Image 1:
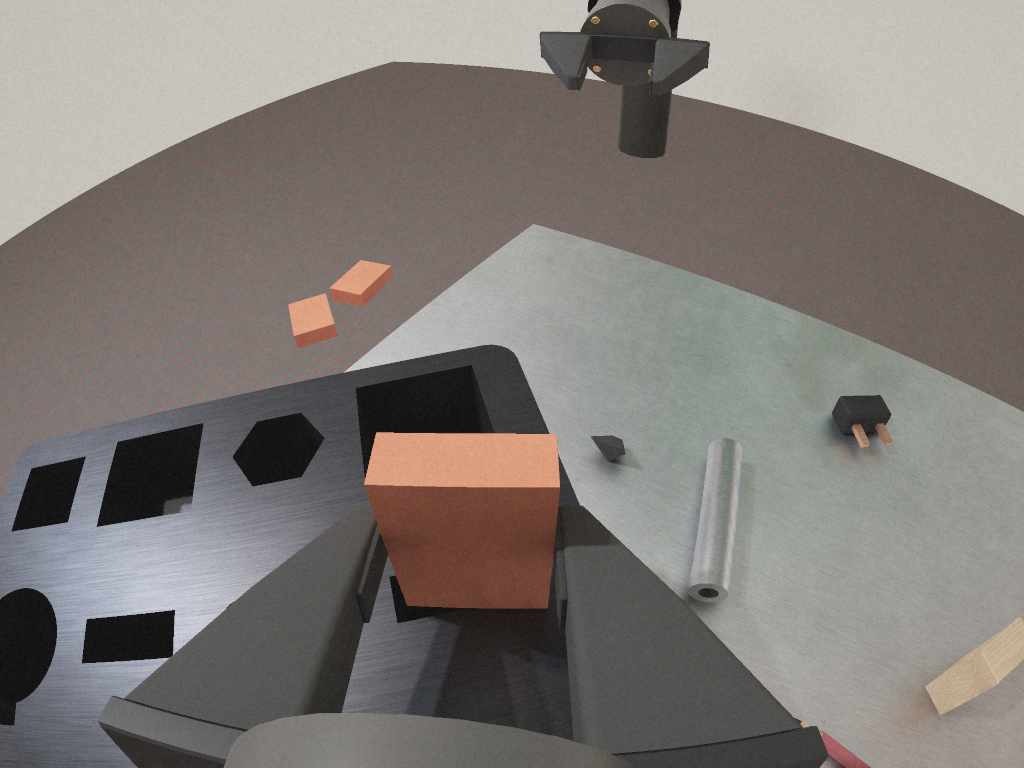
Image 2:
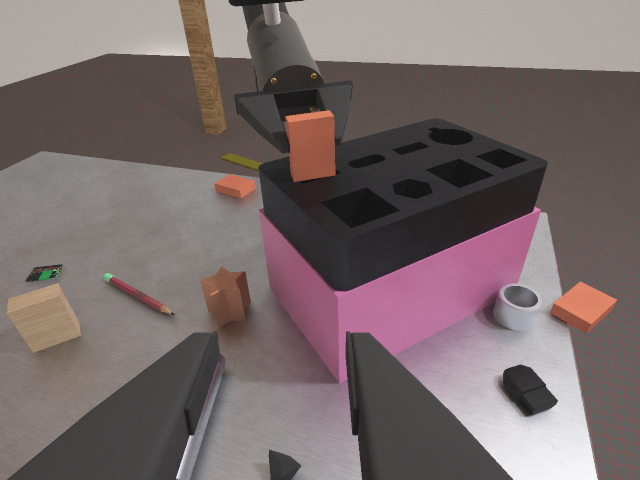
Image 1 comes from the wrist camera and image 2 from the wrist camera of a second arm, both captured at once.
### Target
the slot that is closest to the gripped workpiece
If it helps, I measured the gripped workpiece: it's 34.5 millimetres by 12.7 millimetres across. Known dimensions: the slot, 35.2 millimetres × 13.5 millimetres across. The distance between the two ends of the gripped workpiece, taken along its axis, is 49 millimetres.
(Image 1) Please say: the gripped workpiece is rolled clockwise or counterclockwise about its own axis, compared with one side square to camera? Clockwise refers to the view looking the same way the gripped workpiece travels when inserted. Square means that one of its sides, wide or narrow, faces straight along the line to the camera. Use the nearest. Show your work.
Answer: Across its bottom, its midline runs from [410, 583] to [546, 586]
Square to the camera, that would run from [409, 592] to [545, 577]
So it's rolled about 9° clockwise
Answer: clockwise

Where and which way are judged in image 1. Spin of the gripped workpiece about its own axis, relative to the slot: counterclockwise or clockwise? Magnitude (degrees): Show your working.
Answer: Across its bottom, its midline runs from [410, 583] to [546, 586]
Matched to the slot, that would run from [410, 599] to [543, 570]
So it's rolled about 16° clockwise
Answer: 16° clockwise

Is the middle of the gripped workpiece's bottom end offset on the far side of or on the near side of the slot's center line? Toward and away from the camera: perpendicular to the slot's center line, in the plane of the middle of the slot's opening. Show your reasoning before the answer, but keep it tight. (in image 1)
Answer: Image 1: bottom at [477, 585], slot at [461, 585]
Image 2: bottom at [313, 175], slot at [318, 175]
Let g be the gap along the axis, d the offset away from image 1's camera, and s the offset to the right in image 1
s ≈ 4.1 mm
In image 1 it looks -1.0 mm out along the axis: 0.44 g + 0.9 d - 0.03 s = -1.0
In image 2 it looks 0.2 mm out along the axis: 0.9 g - 0.4 d - 0.19 s = 0.2
Solving: g = 0.5 mm, d = -1.2 mm
Answer: near side

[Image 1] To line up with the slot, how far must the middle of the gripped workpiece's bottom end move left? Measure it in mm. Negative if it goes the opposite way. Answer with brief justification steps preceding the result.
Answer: Bottom at [477, 585], slot at [461, 585]
Gap along the axis ≈ 0.6 mm
Pushed straight in, it lands at [478, 586]
Its miss has a component of 16.2 px right
Scale that way ≈ 3.97 px/mm
Offset = 16.2 / 3.97 = 4.1 mm
Answer: +4.1

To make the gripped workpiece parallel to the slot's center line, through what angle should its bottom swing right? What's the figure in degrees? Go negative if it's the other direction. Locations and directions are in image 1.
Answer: +1

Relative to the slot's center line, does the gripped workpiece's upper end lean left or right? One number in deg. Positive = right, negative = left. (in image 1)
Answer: +1

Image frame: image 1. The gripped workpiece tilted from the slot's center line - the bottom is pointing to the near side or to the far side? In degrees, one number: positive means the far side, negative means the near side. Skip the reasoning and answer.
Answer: -1
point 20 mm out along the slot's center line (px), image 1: [452, 546]
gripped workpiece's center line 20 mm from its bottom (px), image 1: [472, 544]
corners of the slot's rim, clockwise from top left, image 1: [389, 576], [521, 547], [536, 591], [397, 623]
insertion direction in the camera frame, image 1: [0.01, 0.72, 0.70]
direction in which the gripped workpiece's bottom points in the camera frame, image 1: [0.00, 0.74, 0.68]
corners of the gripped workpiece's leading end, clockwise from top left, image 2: [291, 174], [331, 168], [335, 175], [294, 182]
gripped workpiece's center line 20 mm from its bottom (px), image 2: [311, 152]
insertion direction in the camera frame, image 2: [0.04, 0.81, 0.59]
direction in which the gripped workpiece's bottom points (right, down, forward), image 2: [0.04, 0.79, 0.61]
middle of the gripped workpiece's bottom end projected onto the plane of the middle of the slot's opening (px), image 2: [313, 175]

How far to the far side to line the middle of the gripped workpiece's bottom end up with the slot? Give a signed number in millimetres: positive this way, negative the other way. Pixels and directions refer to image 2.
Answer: +0.6

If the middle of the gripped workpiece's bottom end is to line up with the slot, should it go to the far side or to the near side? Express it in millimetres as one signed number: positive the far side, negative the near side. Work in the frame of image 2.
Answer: +0.6
